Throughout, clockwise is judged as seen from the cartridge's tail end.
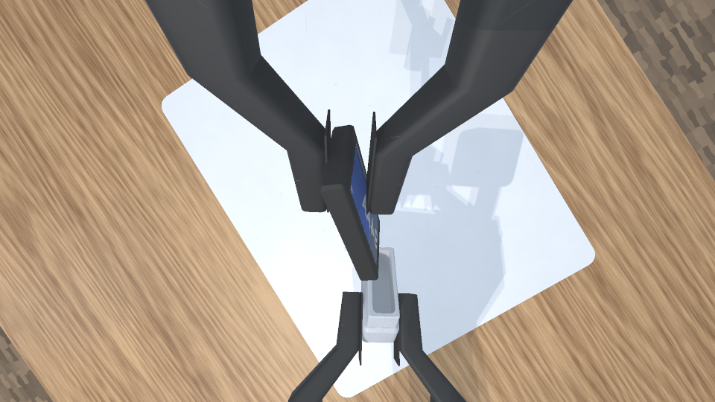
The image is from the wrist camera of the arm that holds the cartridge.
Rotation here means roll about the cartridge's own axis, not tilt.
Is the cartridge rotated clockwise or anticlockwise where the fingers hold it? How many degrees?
clockwise, 4°
